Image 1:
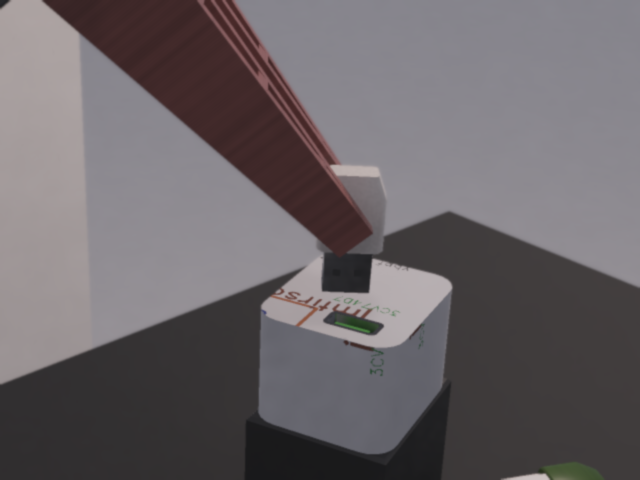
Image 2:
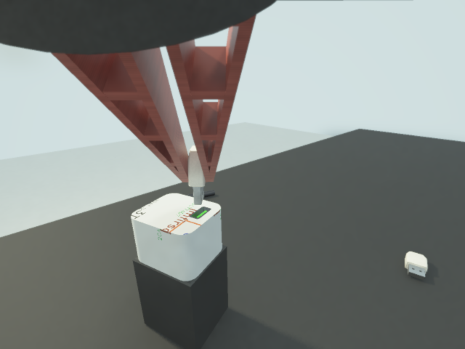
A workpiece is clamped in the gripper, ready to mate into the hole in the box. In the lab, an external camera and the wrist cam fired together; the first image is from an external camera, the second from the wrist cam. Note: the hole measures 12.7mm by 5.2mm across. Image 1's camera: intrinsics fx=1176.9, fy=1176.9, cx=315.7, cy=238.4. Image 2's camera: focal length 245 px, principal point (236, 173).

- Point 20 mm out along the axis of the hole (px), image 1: (357, 251)
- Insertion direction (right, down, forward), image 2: [0.00, 0.94, 0.35]
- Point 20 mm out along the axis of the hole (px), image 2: (198, 182)
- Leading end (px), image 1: (344, 289)
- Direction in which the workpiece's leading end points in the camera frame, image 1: [-0.06, 0.90, 0.43]
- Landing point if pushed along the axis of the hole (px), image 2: (200, 214)
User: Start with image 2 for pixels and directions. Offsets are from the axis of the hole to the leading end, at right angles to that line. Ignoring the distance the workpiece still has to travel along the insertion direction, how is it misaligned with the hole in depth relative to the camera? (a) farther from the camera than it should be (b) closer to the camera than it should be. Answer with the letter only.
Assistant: b
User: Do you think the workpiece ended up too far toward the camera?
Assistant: Yes
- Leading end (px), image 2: (199, 200)
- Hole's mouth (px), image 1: (353, 323)
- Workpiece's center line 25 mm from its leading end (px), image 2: (197, 160)
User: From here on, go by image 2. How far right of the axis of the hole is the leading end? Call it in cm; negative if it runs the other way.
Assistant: -0.04
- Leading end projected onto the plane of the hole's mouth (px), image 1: (342, 323)
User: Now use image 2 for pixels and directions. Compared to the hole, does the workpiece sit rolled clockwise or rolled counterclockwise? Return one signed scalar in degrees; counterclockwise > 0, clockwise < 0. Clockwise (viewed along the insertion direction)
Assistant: 29
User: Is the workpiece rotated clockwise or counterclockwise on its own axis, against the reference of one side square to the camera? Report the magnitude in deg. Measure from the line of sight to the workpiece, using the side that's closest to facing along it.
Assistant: Clockwise, 9°
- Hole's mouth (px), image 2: (200, 212)
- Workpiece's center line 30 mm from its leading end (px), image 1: (353, 178)
